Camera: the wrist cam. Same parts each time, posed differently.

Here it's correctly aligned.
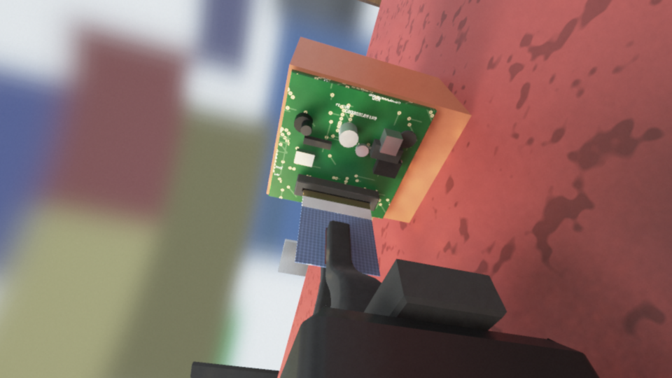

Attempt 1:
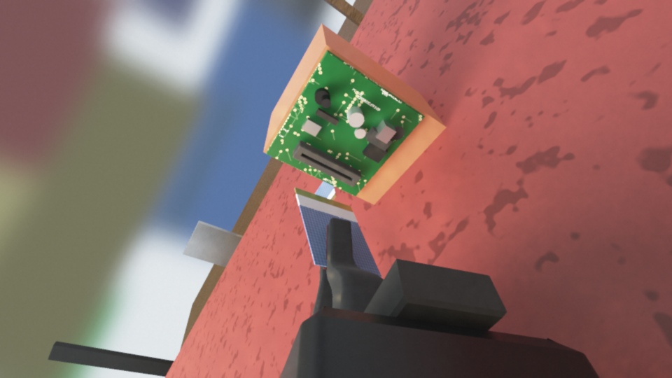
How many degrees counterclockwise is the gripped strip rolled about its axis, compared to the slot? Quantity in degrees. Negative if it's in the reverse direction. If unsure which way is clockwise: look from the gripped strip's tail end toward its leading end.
-1
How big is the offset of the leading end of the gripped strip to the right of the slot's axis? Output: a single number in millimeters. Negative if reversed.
-3
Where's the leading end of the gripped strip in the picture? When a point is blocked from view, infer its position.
(324, 197)
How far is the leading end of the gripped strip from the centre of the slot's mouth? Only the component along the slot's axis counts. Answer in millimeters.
25 mm

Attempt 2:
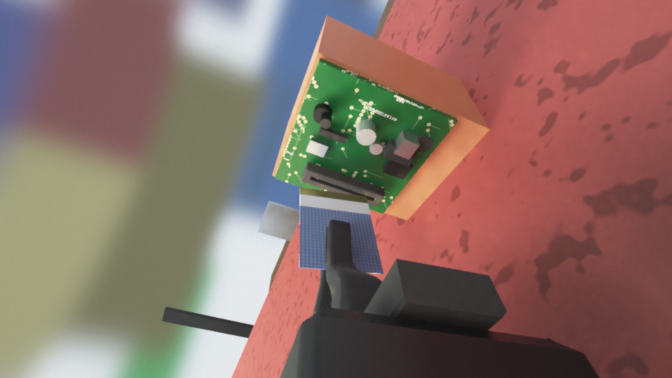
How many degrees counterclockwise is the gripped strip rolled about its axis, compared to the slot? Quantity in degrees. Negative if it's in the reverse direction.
8
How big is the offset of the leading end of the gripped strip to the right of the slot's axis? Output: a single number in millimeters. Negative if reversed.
-4
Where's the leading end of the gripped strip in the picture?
(333, 192)
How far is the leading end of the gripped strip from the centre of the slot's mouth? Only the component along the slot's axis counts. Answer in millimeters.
3 mm

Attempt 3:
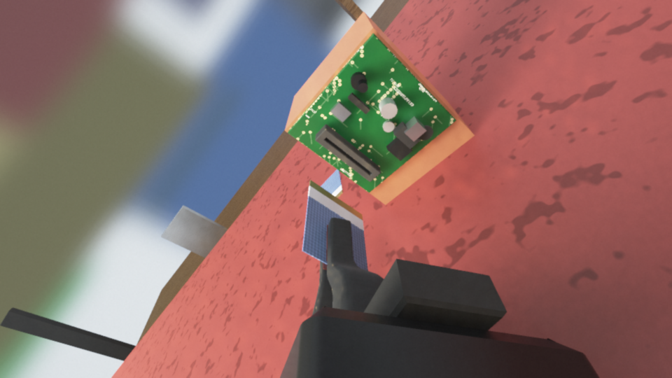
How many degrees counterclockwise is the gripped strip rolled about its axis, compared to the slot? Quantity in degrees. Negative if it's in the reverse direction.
1
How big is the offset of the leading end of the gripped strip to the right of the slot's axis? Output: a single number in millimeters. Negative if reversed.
-6
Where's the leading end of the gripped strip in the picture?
(337, 198)
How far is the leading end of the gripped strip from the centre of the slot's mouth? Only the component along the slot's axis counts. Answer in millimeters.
23 mm

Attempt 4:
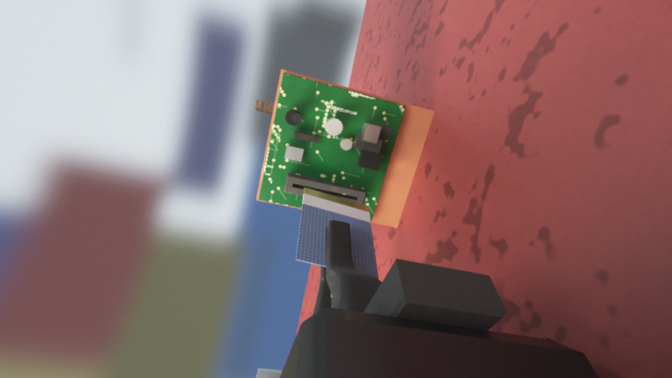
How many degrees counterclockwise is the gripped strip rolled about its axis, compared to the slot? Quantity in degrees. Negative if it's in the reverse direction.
-6
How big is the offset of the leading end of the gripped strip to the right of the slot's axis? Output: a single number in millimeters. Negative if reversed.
4
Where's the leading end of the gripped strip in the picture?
(337, 197)
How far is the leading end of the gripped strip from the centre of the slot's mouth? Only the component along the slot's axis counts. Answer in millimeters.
6 mm

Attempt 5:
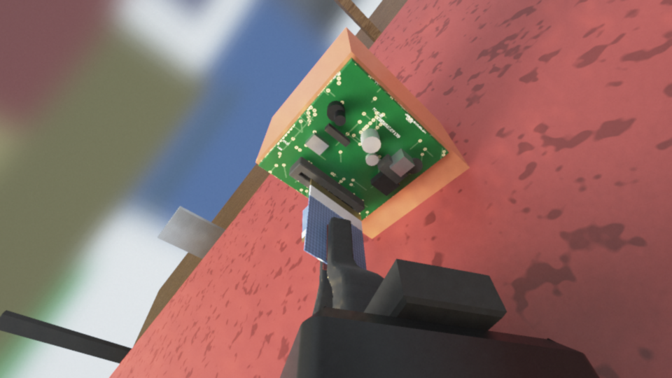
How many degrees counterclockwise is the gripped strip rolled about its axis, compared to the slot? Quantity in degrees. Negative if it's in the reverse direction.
-2
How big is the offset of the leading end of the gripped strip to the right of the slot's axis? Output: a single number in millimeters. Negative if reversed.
3
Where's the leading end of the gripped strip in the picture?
(336, 198)
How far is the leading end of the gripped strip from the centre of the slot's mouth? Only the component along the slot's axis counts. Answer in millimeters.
0 mm

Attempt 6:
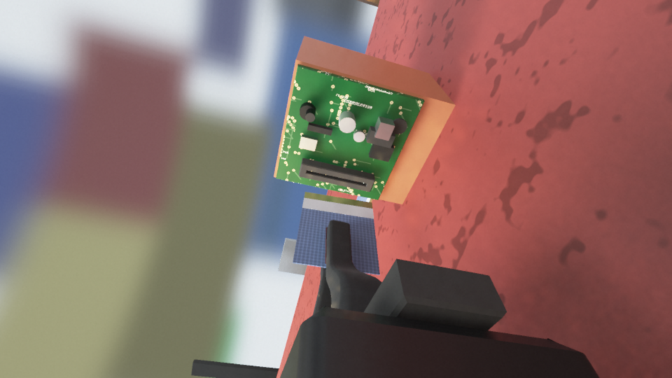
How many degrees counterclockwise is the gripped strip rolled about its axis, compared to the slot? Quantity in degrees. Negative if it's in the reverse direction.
5
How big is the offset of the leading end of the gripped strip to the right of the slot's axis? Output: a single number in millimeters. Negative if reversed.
0
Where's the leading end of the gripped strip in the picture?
(338, 197)
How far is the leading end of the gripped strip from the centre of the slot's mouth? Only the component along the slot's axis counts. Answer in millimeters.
17 mm

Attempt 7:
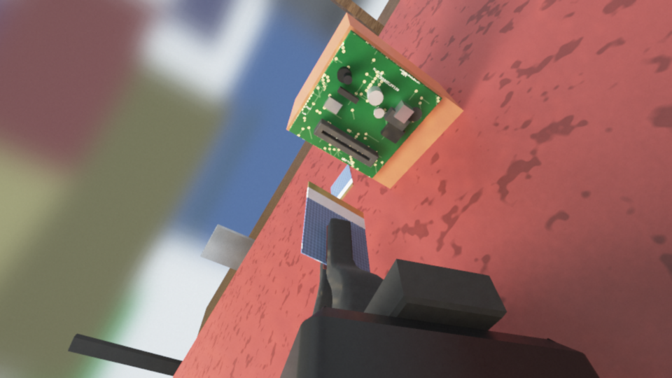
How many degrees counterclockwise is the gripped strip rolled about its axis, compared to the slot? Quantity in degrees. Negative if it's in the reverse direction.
-4
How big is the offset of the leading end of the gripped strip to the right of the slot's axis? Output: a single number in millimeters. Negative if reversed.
-5
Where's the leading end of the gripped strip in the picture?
(336, 197)
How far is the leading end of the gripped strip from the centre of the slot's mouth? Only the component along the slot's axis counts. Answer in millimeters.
36 mm
